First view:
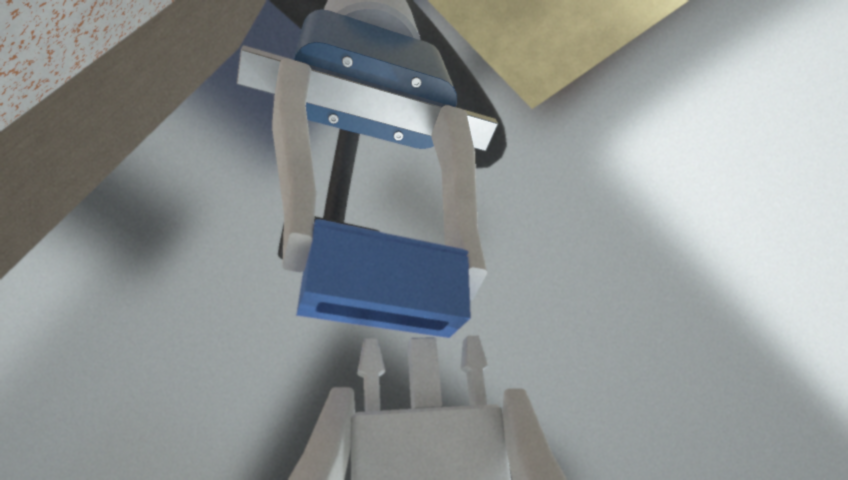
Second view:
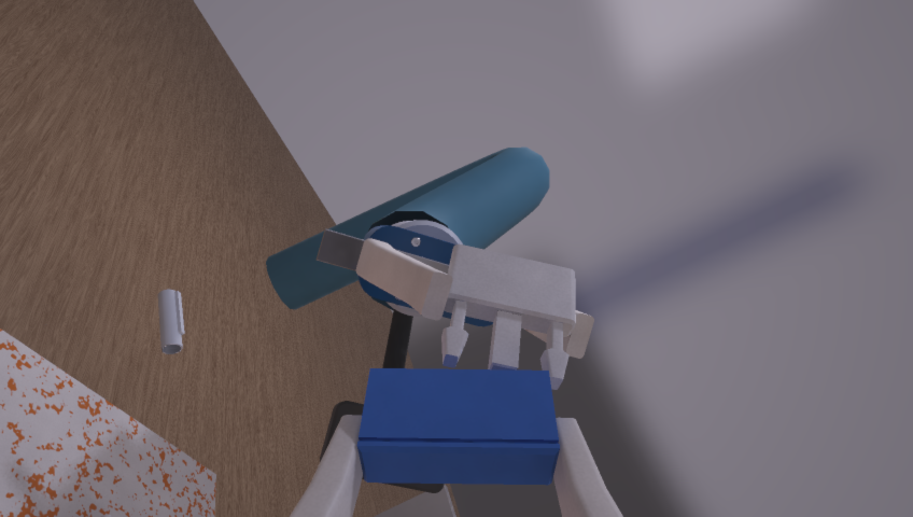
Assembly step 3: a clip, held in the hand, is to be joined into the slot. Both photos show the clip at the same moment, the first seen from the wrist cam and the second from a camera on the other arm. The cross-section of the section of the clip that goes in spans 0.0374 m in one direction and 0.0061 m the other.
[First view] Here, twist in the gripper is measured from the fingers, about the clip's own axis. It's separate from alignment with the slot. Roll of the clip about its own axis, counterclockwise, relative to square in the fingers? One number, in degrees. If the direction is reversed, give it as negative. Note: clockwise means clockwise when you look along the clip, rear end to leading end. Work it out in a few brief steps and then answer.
Across its leading end, its midline runs from (363, 341) to (476, 337)
Square in the fingers, that would run from (363, 344) to (478, 335)
So it's rolled about 11° clockwise
Final answer: -11
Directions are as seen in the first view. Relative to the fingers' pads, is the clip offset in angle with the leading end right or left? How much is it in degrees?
5° left
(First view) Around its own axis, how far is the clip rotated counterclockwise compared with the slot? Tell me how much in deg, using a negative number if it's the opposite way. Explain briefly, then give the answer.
Across its leading end, its midline runs from (363, 341) to (476, 337)
Matched to the slot, that would run from (365, 338) to (473, 340)
So it's rolled about 10° counterclockwise
Final answer: 10
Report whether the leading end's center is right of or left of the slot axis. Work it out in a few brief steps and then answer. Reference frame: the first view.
Leading end at (421, 339), slot at (383, 317)
Gap along the axis ≈ 4.7 mm
Pushed straight in, it lands at (421, 324)
Its miss has a component of 38.3 px right
Scale that way ≈ 3.42 px/mm
Offset = 38.3 / 3.42 = 11.2 mm
Final answer: right
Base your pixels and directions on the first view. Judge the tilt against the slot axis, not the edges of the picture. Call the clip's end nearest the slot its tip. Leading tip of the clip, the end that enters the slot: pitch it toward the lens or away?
Away
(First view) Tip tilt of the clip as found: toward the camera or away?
As found, the tip is tilted 7° toward the camera.
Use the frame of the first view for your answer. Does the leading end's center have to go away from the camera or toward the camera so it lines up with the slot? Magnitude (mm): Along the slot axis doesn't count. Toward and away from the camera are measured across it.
4.7 mm toward
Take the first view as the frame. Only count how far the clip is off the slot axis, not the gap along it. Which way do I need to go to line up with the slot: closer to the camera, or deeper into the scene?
Closer to the camera.
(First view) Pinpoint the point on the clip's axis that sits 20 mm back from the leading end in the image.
(426, 410)
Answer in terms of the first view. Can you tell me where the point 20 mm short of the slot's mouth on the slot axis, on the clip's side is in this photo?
(379, 386)
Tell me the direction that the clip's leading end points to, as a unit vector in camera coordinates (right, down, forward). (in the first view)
[-0.08, -0.91, 0.41]
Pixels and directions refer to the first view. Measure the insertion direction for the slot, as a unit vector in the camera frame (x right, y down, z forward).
[0.01, -0.85, 0.52]
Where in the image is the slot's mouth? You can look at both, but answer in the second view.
(459, 388)
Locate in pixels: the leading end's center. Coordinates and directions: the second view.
(502, 372)
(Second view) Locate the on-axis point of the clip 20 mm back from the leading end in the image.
(507, 317)
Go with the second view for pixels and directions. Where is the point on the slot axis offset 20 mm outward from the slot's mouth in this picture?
(460, 334)
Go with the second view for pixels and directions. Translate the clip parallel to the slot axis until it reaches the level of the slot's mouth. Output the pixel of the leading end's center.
(503, 386)
